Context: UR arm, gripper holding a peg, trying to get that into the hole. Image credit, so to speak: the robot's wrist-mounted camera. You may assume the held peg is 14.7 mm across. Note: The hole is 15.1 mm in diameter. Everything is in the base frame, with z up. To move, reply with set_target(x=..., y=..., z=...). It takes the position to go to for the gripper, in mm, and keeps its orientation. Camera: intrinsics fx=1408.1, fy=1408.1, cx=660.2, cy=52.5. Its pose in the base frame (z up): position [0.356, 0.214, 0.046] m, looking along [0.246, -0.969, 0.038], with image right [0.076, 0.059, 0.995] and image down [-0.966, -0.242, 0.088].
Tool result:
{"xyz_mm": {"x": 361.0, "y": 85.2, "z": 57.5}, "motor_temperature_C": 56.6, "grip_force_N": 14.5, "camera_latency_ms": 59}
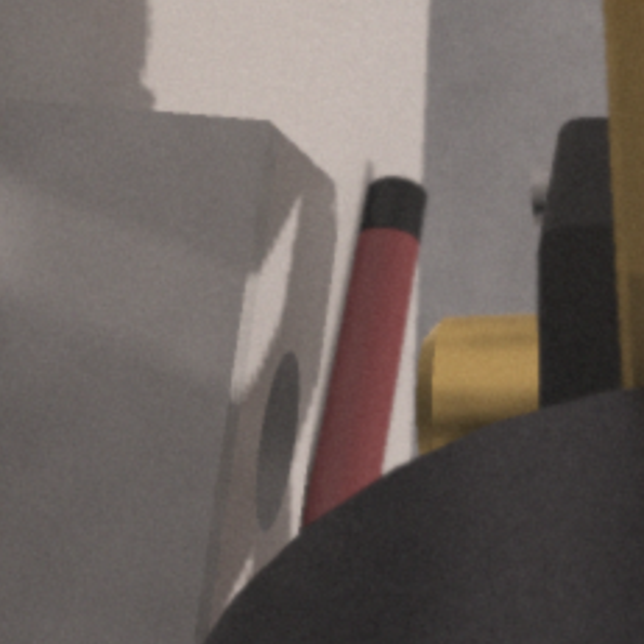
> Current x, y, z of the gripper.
{"x": 361.0, "y": 85.2, "z": 57.5}
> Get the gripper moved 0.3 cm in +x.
set_target(x=364.0, y=85.2, z=57.5)
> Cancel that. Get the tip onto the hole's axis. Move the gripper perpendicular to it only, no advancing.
set_target(x=357.1, y=85.0, z=57.5)
